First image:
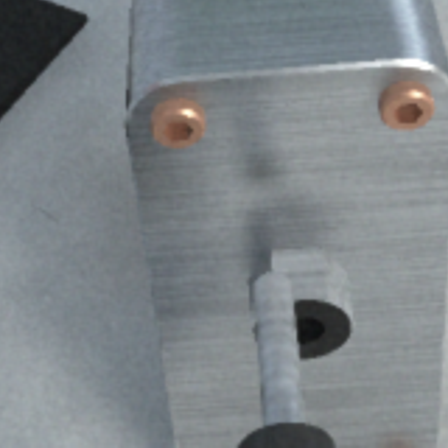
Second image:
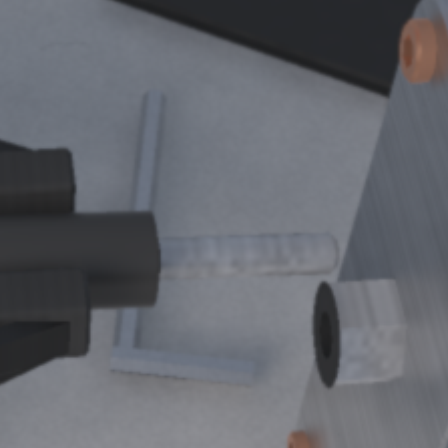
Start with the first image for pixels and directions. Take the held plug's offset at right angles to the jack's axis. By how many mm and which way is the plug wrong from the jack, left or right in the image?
3 mm left

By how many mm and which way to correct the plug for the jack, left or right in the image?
3 mm right

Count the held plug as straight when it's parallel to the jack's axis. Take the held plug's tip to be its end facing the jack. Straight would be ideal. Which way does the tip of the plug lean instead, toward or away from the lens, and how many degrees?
Away from the lens, 2.5°

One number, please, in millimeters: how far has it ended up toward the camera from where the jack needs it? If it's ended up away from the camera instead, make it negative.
+9 mm
